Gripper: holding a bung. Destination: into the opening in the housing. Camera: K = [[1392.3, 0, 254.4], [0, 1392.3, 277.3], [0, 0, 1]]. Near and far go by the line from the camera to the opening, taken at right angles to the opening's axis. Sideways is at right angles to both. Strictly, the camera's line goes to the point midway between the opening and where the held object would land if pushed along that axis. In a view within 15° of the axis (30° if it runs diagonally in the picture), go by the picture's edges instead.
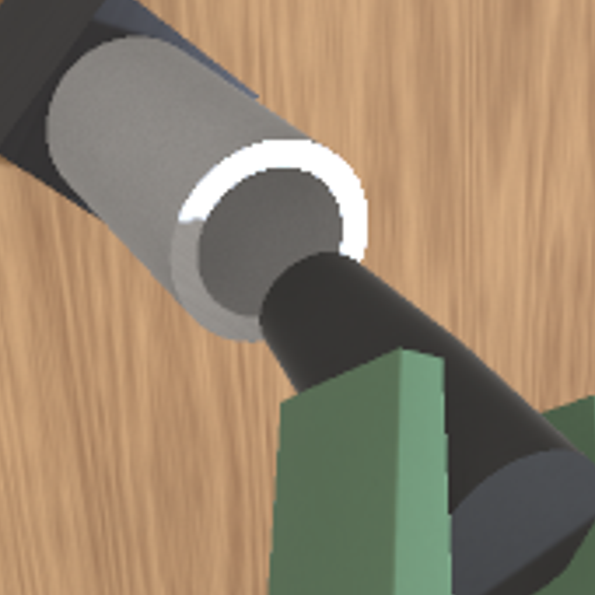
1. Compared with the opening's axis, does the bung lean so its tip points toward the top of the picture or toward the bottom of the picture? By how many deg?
4° up

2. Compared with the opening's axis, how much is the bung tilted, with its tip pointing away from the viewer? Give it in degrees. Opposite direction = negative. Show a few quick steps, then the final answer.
If it were straight, the bung would be seen about 37° from end-on
It's seen about 43° from end-on
Its rear end leans 43 - 37 = 6° away from the viewer, so its tip points toward the viewer
Answer: -6

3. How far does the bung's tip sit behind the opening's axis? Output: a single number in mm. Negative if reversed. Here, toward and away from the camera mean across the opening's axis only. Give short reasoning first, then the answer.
Tip at [315, 305], opening at [271, 243]
Gap along the axis ≈ 0.9 mm
Pushed straight in, it lands at [311, 301]
Its miss has a component of 67.8 px away from the viewer
Scale that way ≈ 8.61 px/mm
Offset = 67.8 / 8.61 = 7.9 mm
Answer: 7.9

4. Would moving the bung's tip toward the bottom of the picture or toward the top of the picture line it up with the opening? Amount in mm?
1.7 mm up

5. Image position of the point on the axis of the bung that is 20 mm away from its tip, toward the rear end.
[422, 425]

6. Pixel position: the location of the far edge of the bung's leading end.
[348, 333]

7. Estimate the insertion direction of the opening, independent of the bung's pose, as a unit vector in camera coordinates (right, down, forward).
[-0.42, -0.39, 0.82]

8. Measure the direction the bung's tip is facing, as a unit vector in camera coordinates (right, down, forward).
[-0.42, -0.49, 0.76]

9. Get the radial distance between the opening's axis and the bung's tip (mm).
8.1
